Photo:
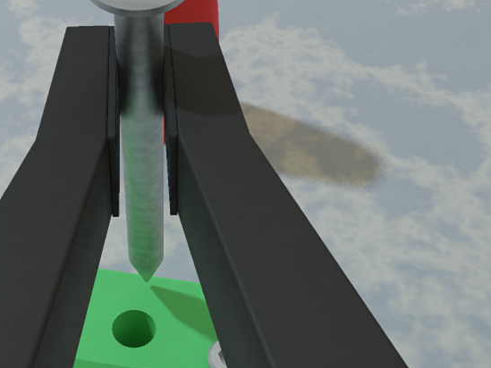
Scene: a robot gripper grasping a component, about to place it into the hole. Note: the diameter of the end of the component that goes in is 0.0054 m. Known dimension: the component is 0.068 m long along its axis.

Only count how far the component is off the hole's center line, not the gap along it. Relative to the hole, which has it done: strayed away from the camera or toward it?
away
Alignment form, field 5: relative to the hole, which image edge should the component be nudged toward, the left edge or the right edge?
Left edge
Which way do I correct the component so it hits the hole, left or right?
left
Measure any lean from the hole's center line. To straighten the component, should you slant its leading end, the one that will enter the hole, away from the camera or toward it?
toward
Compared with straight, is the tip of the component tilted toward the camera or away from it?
The tip is tilted 10° away from the camera.
